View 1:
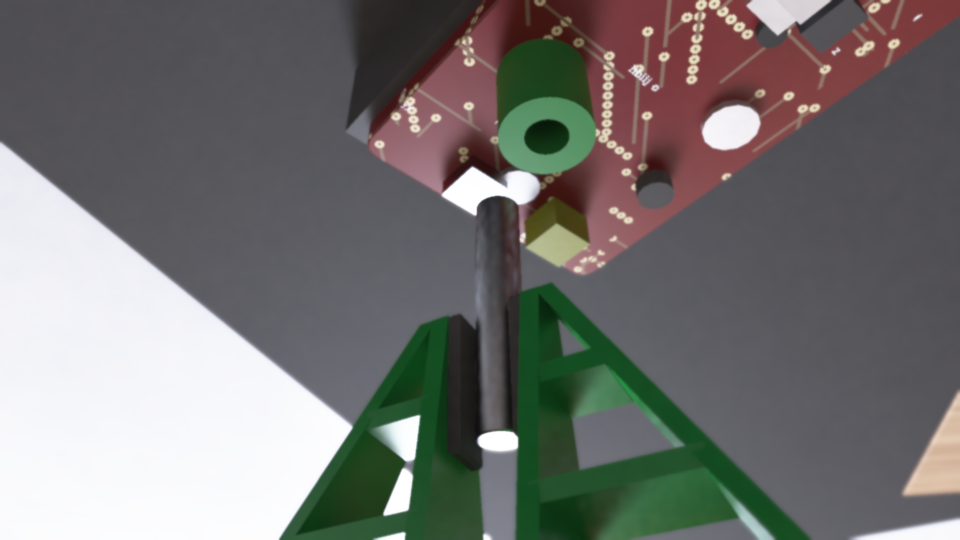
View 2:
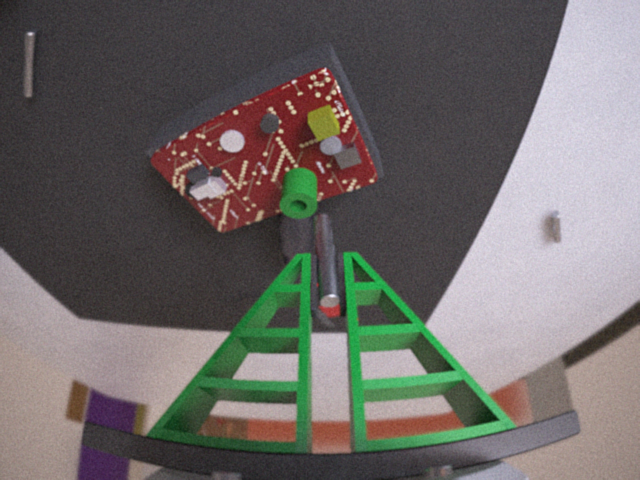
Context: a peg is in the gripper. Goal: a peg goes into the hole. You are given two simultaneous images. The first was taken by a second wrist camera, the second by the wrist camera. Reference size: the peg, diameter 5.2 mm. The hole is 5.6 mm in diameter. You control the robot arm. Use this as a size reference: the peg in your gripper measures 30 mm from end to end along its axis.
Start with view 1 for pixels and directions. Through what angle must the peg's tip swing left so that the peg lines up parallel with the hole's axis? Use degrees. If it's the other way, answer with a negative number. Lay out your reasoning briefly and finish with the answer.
Tip at (497, 207)
20 mm back along its center line: (499, 354)
If it were straight, that would be at (501, 341)
The difference has a component of 3.0 px left
At about 9.44 px/mm, that's 3.0 / 9.44 = 0.3 mm
Its back end leans asin(0.3 / 20) = 1° that way, so its tip points right
So: 1
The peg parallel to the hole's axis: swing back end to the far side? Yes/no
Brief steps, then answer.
If it were straight, the peg would be seen about 44° from end-on
It's seen about 52° from end-on
Its back end leans 52 - 44 = 8° to the far side, so its tip points to the near side
So: no
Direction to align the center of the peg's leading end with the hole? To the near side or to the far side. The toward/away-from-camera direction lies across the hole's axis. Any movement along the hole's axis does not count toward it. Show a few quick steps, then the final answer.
View 1: tip at (497, 207), hole at (546, 137)
View 2: tip at (321, 219), hole at (298, 206)
Let g be the gap along the axis, d the offset away from view 1's camera, and s the offset to the right in view 1
s ≈ -6.5 mm
In view 1 it looks 7.7 mm out along the axis: 0.64 g + 0.77 d + 0.04 s = 7.7
In view 2 it looks 3.8 mm out along the axis: 0.72 g - 0.67 d - 0.19 s = 3.8
Solving: g = 7.4 mm, d = 4.2 mm
So: near side
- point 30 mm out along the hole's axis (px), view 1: (564, 334)
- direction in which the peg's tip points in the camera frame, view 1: [0.00, -0.83, 0.55]
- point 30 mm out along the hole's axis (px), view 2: (293, 287)
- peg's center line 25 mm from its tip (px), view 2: (328, 286)
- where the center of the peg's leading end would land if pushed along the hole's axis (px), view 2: (321, 202)
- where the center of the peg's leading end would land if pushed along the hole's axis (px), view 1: (496, 166)
